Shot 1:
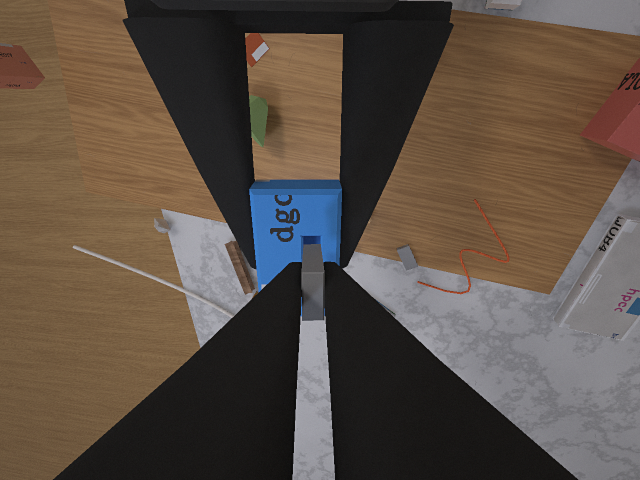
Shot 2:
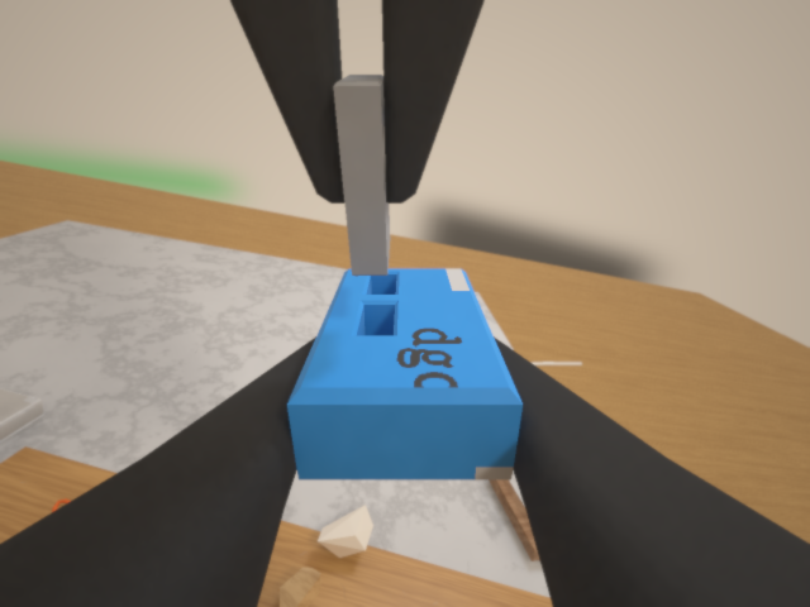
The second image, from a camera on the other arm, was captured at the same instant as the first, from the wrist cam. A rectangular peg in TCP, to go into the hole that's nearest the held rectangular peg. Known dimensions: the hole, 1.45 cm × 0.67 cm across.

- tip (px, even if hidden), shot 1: [312, 263]
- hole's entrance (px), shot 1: [311, 254]
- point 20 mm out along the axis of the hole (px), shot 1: [311, 282]
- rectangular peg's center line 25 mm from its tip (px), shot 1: [313, 293]
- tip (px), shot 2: [372, 257]
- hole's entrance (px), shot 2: [377, 316]
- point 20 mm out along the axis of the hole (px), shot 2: [373, 213]
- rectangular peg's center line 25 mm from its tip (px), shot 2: [362, 97]
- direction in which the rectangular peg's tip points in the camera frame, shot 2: [0.01, 0.83, 0.56]
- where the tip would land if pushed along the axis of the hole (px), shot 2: [375, 323]
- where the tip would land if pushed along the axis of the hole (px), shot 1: [312, 246]
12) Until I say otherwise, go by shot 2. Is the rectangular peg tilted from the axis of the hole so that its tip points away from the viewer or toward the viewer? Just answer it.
away
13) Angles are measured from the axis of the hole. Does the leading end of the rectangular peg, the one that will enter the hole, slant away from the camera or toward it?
away
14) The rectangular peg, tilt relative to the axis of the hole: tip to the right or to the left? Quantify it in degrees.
right, 1°
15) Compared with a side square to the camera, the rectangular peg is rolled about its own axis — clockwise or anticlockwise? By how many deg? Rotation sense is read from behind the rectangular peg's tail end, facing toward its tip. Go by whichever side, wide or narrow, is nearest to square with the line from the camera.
clockwise, 6°
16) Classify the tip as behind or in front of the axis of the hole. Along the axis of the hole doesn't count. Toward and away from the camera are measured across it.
in front
